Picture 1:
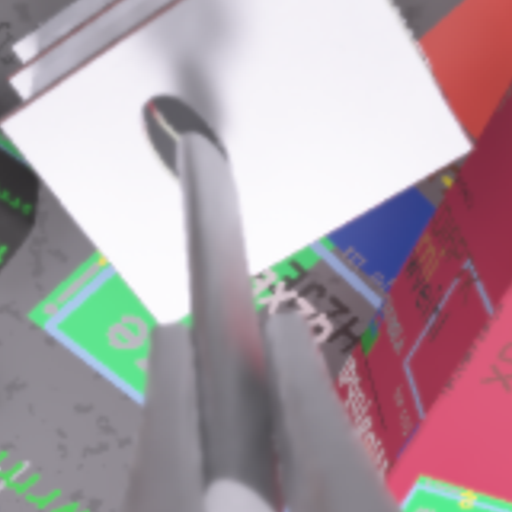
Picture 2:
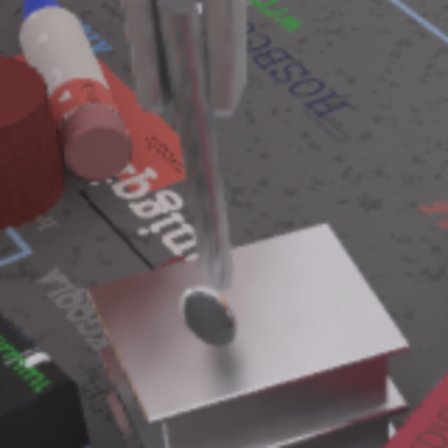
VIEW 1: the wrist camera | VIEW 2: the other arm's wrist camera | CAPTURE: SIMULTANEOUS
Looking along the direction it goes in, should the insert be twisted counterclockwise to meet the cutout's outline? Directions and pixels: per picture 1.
Yes.

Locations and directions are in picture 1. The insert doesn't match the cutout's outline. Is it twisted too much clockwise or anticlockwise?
clockwise

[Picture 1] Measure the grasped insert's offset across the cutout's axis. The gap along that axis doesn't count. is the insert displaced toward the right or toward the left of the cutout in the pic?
toward the right

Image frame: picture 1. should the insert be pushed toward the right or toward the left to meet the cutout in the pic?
toward the left

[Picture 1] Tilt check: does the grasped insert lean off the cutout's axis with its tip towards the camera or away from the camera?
towards

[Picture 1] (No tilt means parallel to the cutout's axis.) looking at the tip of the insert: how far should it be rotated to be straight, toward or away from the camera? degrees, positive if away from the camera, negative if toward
+7°

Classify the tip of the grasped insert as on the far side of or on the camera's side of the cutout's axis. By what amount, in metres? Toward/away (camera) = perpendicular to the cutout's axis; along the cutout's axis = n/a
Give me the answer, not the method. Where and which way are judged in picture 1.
camera's side, 0.0011 m

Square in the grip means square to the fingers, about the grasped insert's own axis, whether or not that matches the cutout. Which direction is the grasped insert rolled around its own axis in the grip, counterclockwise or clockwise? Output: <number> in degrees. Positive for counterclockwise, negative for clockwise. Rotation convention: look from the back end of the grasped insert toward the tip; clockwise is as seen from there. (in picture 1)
21
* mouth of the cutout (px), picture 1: (187, 148)
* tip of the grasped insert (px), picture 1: (209, 178)
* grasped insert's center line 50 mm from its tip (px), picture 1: (240, 456)
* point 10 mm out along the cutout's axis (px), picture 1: (190, 181)
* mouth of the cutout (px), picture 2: (208, 315)
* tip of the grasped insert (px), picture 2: (215, 262)
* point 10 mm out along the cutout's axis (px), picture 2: (203, 274)
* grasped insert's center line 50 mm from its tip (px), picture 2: (182, 37)
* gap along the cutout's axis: 0.0121 m
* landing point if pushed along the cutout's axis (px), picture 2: (221, 312)
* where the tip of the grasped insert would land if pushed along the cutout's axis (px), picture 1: (204, 139)

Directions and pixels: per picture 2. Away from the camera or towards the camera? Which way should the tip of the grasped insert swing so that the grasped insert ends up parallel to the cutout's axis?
towards

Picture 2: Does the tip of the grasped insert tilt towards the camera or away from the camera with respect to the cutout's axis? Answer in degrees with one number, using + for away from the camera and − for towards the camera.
6
